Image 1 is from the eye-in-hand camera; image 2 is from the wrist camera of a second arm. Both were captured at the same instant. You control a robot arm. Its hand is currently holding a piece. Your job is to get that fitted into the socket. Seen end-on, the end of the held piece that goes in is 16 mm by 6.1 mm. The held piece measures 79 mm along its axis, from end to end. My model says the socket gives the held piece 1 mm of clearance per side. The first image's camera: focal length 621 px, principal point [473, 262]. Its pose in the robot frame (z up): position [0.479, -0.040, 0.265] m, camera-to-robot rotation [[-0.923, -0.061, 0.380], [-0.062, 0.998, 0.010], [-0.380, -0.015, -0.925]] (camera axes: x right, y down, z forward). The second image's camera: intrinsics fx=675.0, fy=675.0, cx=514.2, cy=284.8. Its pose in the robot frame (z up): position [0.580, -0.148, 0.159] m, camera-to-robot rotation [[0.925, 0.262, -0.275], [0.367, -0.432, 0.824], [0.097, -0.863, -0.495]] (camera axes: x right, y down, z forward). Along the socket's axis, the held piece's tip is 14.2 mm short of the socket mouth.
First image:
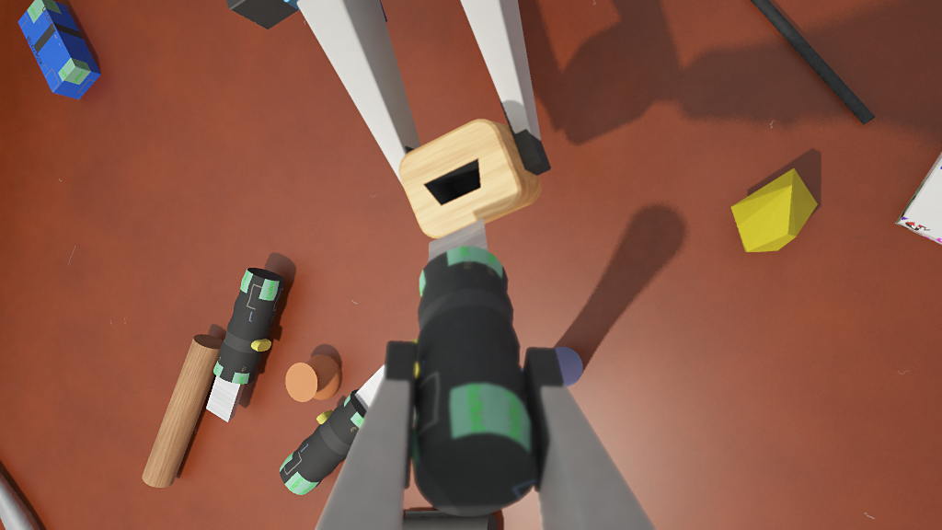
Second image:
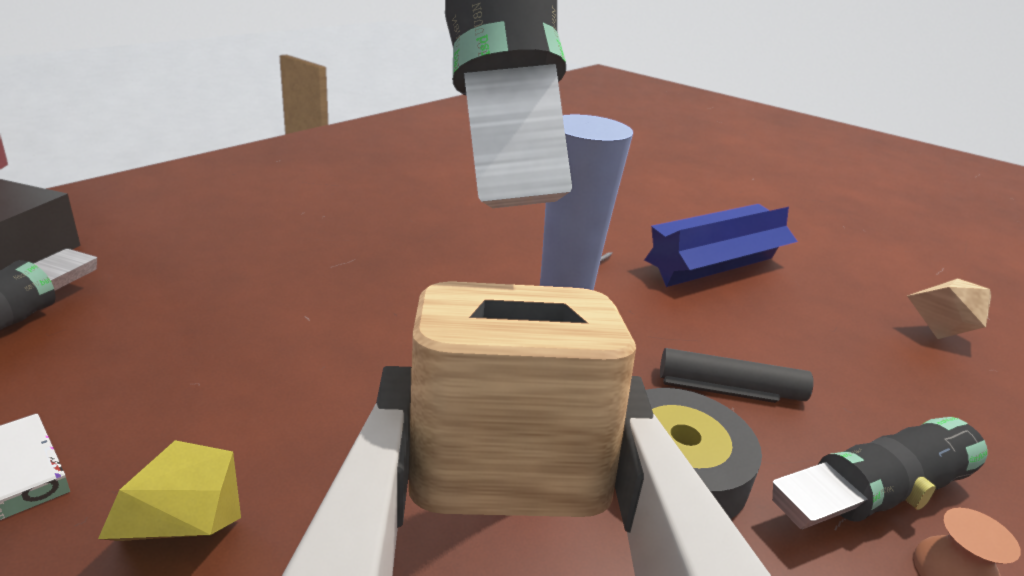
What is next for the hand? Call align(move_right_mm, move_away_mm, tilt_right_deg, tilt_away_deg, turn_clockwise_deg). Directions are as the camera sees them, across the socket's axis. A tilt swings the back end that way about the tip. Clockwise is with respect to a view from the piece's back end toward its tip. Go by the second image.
align(2.0, -15.4, 12, -27, -1)
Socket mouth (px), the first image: [455, 184]
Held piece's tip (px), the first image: [461, 238]
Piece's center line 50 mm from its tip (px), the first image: [468, 357]
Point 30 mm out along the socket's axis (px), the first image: [413, 186]
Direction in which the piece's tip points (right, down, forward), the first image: [-0.05, -0.50, 0.87]
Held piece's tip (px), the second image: [525, 200]
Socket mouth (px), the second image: [527, 310]
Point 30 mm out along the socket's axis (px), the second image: [544, 118]
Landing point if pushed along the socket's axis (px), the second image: [518, 277]
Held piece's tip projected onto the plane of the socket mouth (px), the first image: [477, 233]
